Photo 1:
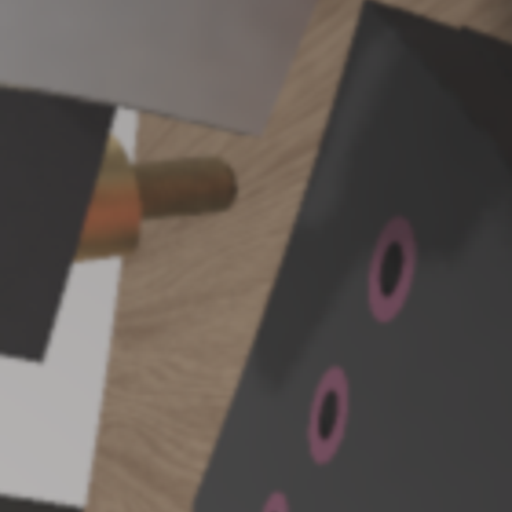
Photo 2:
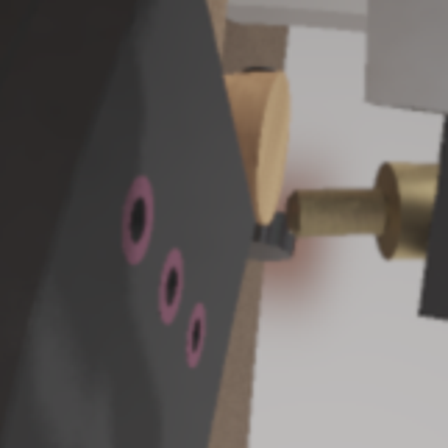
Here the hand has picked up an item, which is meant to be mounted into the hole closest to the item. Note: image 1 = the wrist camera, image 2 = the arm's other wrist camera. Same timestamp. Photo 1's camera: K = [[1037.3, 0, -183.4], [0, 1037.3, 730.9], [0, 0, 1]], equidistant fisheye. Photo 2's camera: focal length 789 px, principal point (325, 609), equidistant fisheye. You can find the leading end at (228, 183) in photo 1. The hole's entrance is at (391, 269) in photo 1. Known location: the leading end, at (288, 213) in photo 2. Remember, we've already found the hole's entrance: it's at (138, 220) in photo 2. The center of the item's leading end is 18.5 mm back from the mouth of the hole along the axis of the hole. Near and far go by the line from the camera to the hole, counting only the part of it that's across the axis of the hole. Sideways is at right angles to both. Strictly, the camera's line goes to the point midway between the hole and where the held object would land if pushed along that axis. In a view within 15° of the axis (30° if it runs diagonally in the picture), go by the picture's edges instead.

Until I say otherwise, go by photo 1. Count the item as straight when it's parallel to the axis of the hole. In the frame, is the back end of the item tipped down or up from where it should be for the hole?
down

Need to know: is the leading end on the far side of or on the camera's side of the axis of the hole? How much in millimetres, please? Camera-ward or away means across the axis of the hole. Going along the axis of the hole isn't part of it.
Camera's side, 1.9 mm

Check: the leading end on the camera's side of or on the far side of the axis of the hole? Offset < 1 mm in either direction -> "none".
Camera's side

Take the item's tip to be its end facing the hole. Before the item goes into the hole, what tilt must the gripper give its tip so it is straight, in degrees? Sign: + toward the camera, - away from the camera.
+11.1°

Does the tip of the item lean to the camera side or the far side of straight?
It leans to the far side, by 11.1°.
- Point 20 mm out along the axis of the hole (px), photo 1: (201, 221)
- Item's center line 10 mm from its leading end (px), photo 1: (128, 193)
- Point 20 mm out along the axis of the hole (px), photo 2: (304, 234)
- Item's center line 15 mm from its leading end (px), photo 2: (419, 211)
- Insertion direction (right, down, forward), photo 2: [-0.99, -0.16, 0.03]
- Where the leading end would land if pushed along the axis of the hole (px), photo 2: (128, 201)
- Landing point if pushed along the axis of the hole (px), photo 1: (406, 230)
